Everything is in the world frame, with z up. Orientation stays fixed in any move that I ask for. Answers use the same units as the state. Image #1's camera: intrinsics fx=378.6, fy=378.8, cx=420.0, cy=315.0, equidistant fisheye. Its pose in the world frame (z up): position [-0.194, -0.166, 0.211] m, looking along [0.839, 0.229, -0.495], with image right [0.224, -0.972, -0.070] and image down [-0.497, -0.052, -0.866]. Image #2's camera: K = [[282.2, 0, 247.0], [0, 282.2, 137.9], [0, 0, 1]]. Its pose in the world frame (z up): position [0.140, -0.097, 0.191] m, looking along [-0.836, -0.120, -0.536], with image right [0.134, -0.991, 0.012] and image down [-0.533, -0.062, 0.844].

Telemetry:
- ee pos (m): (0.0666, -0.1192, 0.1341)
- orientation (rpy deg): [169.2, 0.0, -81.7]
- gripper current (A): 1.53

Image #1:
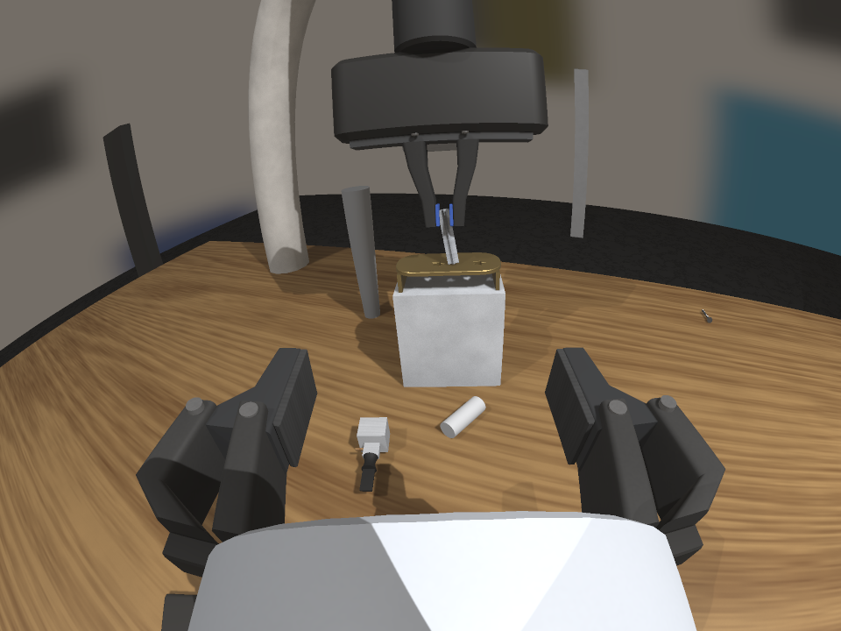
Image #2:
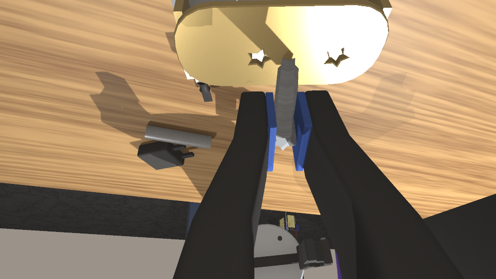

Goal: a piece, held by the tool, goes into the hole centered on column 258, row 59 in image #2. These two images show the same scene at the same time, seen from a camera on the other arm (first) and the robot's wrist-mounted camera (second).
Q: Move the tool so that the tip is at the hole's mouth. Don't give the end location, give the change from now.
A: (0.0006, 0.0120, -0.0011)
